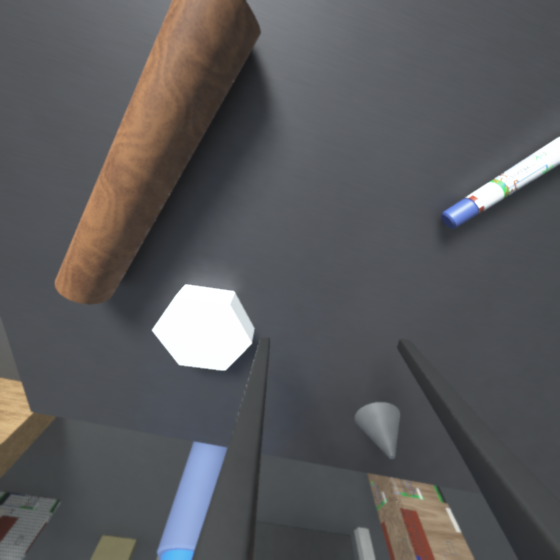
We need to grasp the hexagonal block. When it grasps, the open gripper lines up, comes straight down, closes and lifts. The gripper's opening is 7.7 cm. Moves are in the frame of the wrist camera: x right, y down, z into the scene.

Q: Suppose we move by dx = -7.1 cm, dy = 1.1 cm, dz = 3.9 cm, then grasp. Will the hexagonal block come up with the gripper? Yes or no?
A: No

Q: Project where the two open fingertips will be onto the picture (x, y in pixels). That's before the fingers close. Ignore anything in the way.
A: (181, 342) and (280, 343)
